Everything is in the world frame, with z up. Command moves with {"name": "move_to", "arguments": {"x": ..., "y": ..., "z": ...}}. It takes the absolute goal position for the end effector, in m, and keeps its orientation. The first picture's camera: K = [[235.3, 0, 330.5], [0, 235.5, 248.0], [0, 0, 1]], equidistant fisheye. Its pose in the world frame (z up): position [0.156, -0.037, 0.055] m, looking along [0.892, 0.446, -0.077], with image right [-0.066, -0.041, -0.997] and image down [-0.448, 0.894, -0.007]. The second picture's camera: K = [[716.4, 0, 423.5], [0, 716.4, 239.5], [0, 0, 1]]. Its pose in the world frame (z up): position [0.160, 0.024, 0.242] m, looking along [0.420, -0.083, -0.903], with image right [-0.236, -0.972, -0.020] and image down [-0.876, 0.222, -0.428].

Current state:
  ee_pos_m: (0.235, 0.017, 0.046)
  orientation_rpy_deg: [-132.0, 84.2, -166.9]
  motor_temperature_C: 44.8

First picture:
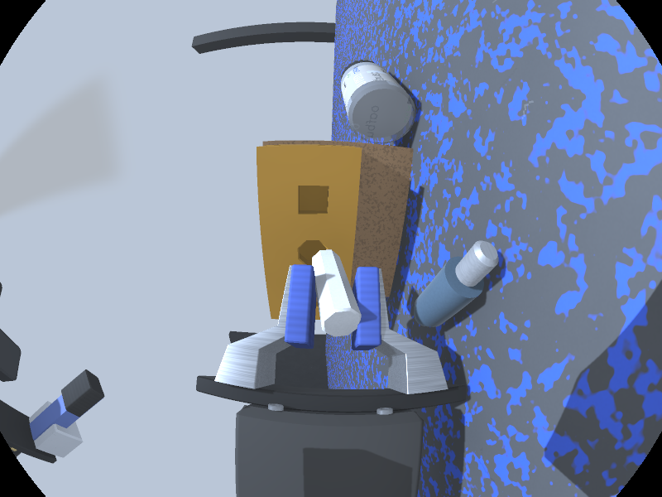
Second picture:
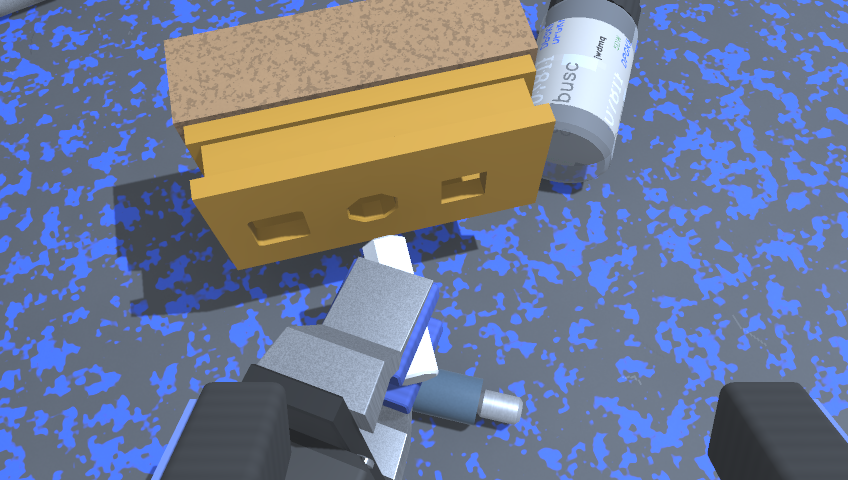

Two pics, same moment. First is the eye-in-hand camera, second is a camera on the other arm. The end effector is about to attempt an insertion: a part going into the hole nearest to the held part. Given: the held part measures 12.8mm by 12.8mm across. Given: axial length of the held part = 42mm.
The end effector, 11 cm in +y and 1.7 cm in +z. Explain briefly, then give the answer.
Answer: Now at (0.235, 0.017, 0.046)
Move by (0.000, 0.110, 0.017)
x: 0.235 + 0.000 = 0.235
y: 0.017 + 0.110 = 0.127
z: 0.046 + 0.017 = 0.063
Final answer: {"name": "move_to", "arguments": {"x": 0.235, "y": 0.127, "z": 0.063}}

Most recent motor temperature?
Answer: 44.8 C
